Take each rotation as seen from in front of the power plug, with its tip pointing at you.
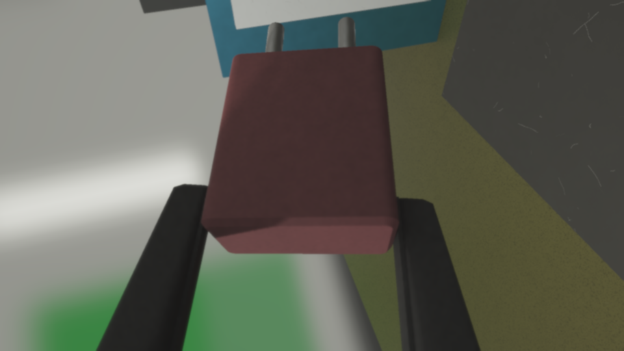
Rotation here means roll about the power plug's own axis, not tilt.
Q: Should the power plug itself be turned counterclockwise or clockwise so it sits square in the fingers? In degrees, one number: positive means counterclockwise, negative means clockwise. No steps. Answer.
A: 8
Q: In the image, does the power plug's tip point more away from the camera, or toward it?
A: away
